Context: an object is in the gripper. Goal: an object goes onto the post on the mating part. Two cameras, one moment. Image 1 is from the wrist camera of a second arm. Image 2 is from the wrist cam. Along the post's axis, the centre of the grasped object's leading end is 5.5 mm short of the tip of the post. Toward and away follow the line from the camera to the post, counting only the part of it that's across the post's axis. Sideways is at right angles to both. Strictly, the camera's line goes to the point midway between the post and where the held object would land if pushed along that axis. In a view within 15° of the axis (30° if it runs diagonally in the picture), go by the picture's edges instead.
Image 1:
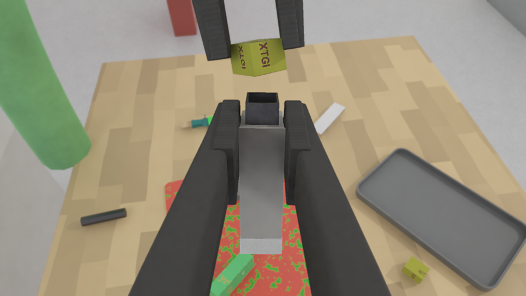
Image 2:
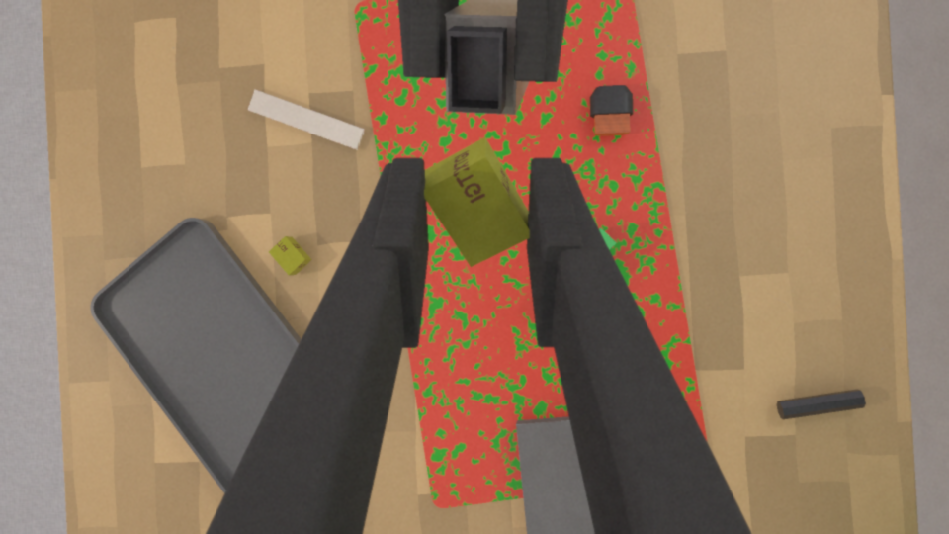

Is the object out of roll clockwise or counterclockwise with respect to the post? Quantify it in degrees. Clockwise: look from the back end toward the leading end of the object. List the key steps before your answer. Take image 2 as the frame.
Across its leading end, its midline runs from (448, 206) to (507, 175)
Matched to the post, that would run from (443, 190) to (511, 190)
So it's rolled about 30° counterclockwise
=> 30° counterclockwise
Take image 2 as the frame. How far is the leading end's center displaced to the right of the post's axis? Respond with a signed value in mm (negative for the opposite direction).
15.0
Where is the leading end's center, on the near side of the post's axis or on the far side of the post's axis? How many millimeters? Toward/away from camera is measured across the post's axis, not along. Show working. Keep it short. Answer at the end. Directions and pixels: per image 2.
Image 2: leading end at (477, 190), post at (474, 73)
Image 1: leading end at (259, 71), post at (262, 97)
Let g be the gap along the axis, d the offset away from image 2's camera, and s the offset to the right in image 2
s ≈ 15.0 mm
In image 2 it looks 21.3 mm out along the axis: 0.25 g + 0.95 d - 0.18 s = 21.3
In image 1 it looks 12.1 mm out along the axis: 0.97 g + 0.21 d + 0.12 s = 12.1
Solving: g = 5.5 mm, d = 23.8 mm
=> 23.8 mm to the far side
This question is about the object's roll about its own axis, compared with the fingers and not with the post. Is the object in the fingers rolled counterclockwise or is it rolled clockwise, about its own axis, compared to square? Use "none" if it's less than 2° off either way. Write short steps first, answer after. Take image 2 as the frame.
Across its leading end, its midline runs from (448, 206) to (507, 175)
Square in the fingers, that would run from (443, 190) to (511, 190)
So it's rolled about 30° counterclockwise
=> Counterclockwise
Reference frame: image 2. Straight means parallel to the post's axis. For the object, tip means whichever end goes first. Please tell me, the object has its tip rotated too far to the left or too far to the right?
Too far to the left.
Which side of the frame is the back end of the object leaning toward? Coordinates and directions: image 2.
Right
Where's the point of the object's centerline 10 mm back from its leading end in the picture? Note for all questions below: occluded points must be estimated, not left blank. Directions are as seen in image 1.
(255, 50)
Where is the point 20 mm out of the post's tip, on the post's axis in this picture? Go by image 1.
(262, 47)
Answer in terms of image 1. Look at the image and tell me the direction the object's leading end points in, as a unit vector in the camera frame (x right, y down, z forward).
[0.14, 0.93, 0.33]
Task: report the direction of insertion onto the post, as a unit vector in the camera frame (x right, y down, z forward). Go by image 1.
[-0.02, 0.93, 0.37]
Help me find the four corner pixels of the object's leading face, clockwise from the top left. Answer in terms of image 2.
(425, 169), (485, 136), (528, 211), (471, 240)
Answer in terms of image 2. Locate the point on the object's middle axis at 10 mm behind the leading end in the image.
(477, 207)
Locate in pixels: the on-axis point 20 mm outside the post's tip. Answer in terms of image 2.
(459, 91)
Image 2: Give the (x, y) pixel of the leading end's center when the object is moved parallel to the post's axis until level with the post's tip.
(481, 183)
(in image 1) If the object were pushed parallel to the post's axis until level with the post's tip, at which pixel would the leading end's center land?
(259, 83)
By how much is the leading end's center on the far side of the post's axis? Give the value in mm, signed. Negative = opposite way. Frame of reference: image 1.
28.0
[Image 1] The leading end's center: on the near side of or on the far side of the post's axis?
Far side
